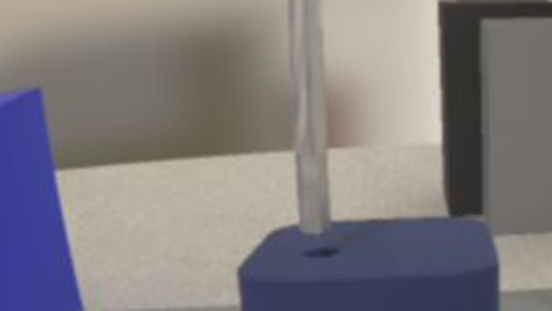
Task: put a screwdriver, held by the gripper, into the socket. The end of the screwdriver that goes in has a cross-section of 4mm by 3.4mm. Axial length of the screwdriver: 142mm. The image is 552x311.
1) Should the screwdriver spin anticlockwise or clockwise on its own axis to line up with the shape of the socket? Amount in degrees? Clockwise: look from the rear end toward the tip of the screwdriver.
Hard to tell from this view: probably between 10° clockwise and 20° anticlockwise. I'd look again from closer, or from another side.
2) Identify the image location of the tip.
(315, 231)
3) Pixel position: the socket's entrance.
(320, 252)
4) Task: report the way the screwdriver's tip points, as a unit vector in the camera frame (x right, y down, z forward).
[0.02, 0.95, 0.32]
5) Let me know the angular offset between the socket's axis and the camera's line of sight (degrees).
76°
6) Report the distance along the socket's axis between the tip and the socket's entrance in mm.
3.1 mm
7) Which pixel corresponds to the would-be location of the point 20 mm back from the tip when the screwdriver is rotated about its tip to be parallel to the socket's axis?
(305, 67)
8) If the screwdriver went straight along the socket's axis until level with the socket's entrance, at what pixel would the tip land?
(317, 256)
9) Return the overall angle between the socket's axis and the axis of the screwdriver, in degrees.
3°
